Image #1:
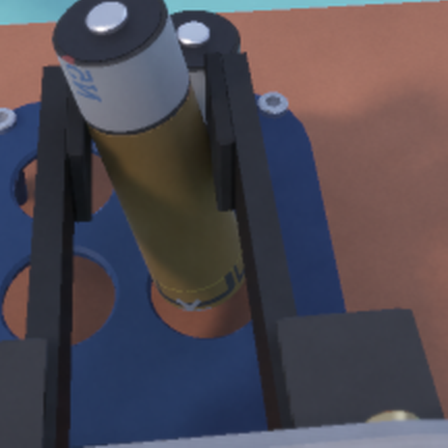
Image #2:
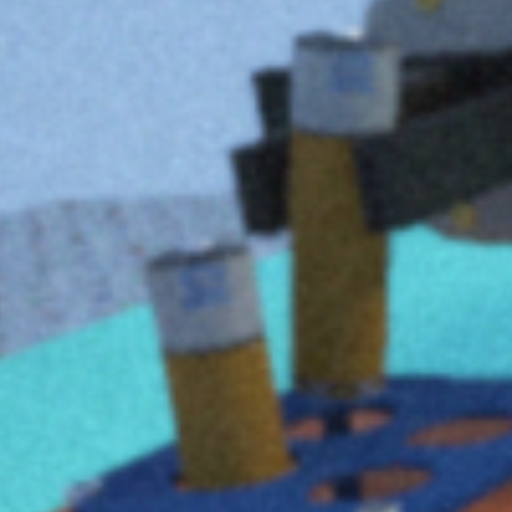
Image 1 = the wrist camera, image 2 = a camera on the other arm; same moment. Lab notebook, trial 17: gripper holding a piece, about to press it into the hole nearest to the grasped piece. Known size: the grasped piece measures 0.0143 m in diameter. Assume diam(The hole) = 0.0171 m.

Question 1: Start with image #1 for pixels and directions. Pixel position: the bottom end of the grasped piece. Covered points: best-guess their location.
(201, 269)

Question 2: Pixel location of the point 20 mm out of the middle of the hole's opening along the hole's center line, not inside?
(205, 197)

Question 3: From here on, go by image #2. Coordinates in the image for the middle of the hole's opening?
(335, 419)

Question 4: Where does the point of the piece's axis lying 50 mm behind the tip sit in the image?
(345, 39)

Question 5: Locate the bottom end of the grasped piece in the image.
(337, 383)

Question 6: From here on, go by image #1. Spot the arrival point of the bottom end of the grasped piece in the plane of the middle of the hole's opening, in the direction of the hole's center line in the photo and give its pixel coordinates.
(202, 290)

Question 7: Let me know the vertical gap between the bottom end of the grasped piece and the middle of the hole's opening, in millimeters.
5.2 mm

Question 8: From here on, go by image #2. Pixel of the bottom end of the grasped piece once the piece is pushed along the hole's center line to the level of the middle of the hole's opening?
(343, 417)

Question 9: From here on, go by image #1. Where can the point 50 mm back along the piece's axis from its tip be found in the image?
(108, 22)

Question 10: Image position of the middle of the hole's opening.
(206, 285)

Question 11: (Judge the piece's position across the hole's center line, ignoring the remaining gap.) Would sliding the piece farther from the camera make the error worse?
No

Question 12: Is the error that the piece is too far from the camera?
No

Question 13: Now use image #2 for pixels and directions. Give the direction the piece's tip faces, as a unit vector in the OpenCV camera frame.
[-0.06, 0.93, 0.36]
